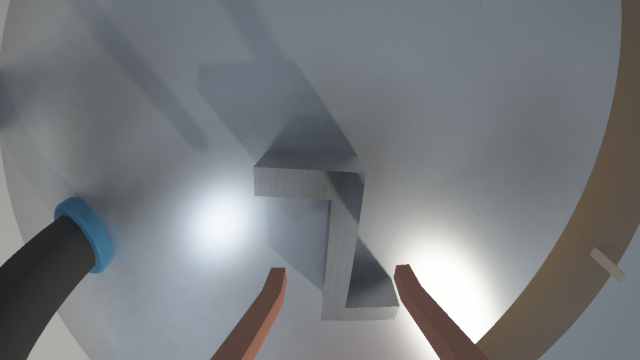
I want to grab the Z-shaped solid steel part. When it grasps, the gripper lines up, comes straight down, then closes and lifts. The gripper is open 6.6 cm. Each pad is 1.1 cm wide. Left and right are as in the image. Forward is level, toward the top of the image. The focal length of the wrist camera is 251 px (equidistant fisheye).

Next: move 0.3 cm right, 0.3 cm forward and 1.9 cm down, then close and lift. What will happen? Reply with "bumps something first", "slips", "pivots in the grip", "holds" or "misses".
holds

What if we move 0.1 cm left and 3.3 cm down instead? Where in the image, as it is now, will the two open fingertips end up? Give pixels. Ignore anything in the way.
(289, 243) and (382, 241)

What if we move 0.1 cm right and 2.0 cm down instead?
(290, 254) and (388, 252)

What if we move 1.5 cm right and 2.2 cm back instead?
(312, 298) and (410, 293)

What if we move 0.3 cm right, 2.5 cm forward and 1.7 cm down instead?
(291, 225) and (398, 223)

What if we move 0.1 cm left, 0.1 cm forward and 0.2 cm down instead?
(284, 271) and (392, 269)
